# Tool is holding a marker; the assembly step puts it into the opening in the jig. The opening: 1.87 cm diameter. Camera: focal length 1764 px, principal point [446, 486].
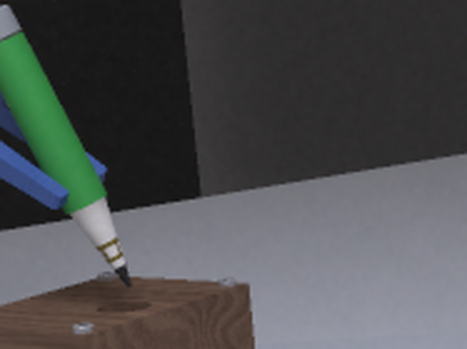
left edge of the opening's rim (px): [96, 309]
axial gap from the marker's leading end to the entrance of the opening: 0.8 cm
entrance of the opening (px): [124, 307]
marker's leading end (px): [129, 286]
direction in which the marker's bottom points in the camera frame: [0.42, 0.86, 0.30]
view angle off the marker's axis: 83°
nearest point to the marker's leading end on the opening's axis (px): [121, 285]
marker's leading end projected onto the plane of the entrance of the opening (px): [132, 308]
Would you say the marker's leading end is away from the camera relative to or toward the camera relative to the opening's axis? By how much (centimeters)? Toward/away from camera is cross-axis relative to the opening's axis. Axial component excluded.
Hard to tell from this view: somewhere between 1.4 cm toward and 0.5 cm away. A closer look or another angle would help.
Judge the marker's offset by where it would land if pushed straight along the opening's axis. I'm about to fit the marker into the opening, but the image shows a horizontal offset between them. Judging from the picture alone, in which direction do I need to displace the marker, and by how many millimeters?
Left, 3 mm.
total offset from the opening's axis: 0.5 cm
